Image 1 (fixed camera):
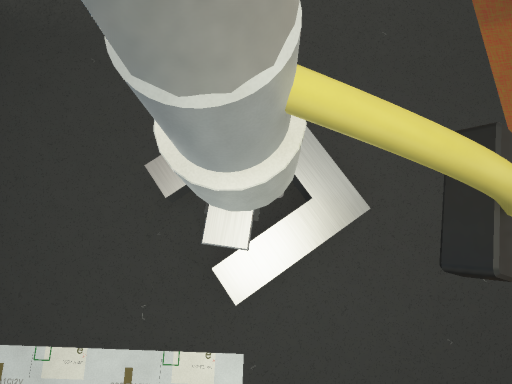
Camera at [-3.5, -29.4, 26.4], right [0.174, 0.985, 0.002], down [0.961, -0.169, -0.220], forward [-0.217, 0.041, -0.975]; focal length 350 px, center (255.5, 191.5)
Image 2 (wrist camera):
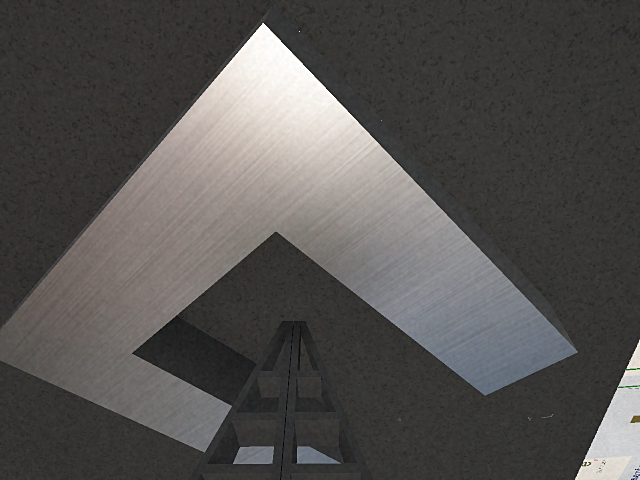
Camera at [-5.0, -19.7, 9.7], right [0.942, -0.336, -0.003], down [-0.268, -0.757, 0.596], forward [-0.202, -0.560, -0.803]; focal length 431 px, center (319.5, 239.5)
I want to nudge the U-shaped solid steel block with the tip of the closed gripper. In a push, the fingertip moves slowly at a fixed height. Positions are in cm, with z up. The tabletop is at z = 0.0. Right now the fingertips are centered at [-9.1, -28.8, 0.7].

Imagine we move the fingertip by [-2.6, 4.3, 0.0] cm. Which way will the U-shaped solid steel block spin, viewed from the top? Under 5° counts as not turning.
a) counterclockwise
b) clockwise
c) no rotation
c
